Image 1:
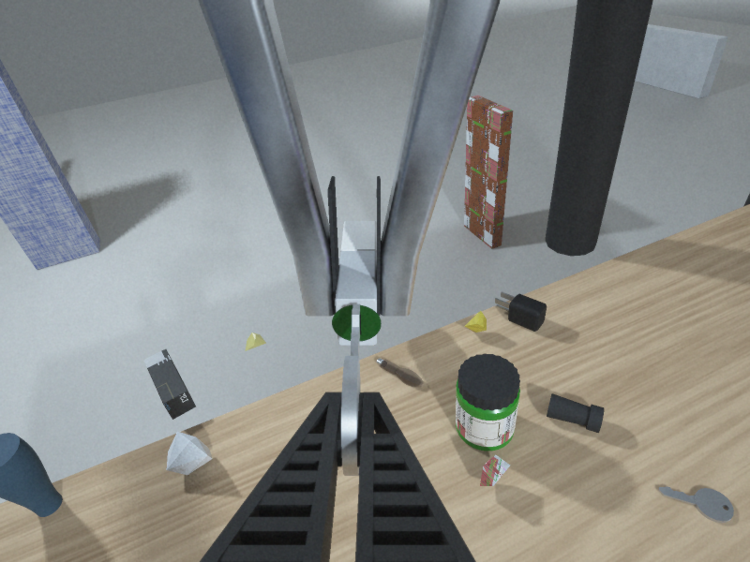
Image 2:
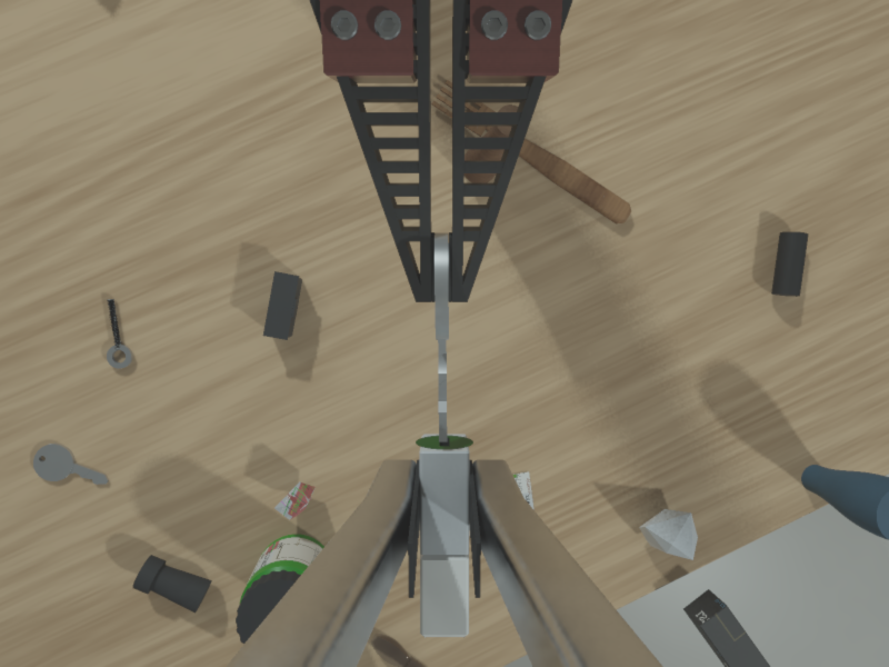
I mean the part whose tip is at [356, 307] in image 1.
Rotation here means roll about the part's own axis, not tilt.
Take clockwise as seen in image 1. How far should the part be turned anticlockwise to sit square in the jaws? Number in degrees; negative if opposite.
0.0
